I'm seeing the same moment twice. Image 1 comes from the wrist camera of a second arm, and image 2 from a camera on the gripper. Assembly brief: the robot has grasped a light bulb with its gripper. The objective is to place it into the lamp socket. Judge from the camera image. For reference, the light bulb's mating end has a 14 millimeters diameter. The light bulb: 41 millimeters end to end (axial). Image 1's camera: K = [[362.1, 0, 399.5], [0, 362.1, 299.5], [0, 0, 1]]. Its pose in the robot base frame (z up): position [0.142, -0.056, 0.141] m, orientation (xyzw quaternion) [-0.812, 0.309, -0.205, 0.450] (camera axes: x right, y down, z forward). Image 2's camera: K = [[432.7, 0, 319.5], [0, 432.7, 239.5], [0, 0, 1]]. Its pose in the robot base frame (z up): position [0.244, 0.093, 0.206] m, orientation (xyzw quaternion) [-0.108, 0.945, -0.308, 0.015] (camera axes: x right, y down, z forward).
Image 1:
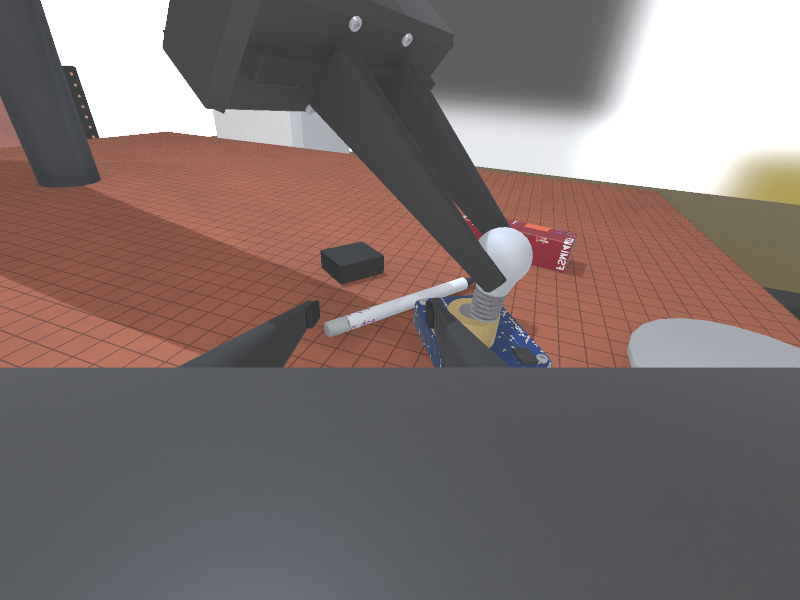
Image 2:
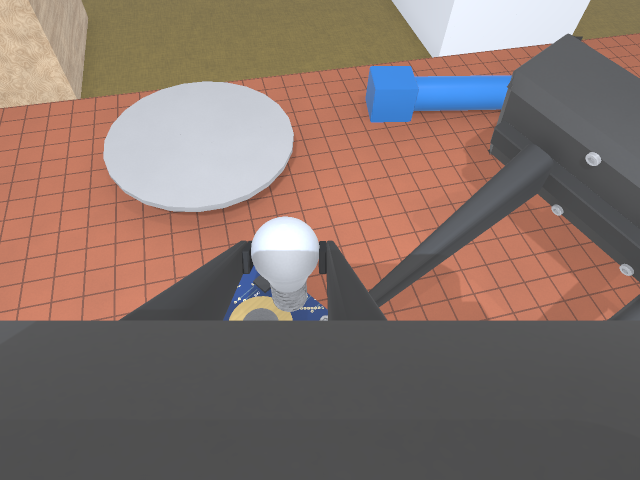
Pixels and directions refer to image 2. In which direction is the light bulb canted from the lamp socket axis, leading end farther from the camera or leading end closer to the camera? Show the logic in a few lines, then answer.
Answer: Leading end at [289, 297]
30 mm back along its center line: [285, 249]
If it were straight, that would be at [288, 255]
The difference has a component of 6.9 px farther from the camera
At about 2.43 px/mm, that's 6.9 / 2.43 = 2.8 mm
Its back end leans asin(2.8 / 30) = 5° that way, so its leading end points closer to the camera
Answer: closer
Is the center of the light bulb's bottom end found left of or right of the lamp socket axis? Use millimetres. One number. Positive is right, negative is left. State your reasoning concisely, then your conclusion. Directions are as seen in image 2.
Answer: Leading end at [289, 297], lamp socket at [260, 324]
Gap along the axis ≈ 7.3 mm
Pushed straight in, it lands at [290, 306]
Its miss has a component of 31.5 px right
Scale that way ≈ 2.5 px/mm
Offset = 31.5 / 2.5 = 12.6 mm
Answer: 12.6
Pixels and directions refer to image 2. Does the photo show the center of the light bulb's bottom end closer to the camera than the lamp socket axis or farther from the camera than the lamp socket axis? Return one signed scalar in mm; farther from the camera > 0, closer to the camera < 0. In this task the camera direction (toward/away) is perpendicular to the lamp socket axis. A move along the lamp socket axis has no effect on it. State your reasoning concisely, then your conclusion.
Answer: Image 2: leading end at [289, 297], lamp socket at [260, 324]
Image 1: leading end at [483, 314], lamp socket at [473, 311]
Let g be the gap along the axis, d the offset away from image 2's camera, and s the offset to the right in image 2
s ≈ 12.6 mm
In image 2 it looks 8.2 mm out along the axis: 0.43 g + 0.9 d - 0.08 s = 8.2
In image 1 it looks -0.7 mm out along the axis: 0.86 g - 0.09 d - 0.51 s = -0.7
Solving: g = 7.4 mm, d = 6.7 mm
Answer: 6.7
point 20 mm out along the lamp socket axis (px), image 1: [480, 275]
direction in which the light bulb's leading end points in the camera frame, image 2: [0.00, 0.66, 0.76]
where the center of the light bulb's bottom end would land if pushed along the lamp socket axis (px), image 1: [480, 327]
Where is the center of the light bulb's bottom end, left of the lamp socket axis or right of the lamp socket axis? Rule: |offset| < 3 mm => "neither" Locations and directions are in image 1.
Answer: right
